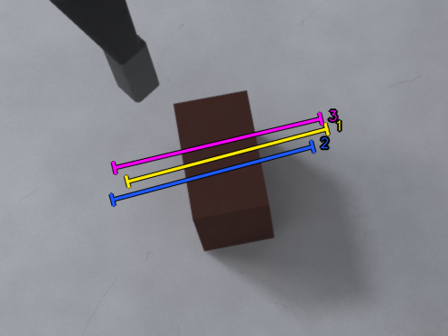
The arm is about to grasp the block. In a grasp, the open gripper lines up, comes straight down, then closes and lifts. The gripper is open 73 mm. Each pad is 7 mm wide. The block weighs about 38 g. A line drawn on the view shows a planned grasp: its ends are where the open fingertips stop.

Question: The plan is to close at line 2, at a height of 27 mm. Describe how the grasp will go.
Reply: It's held firmly, and lifts cleanly.
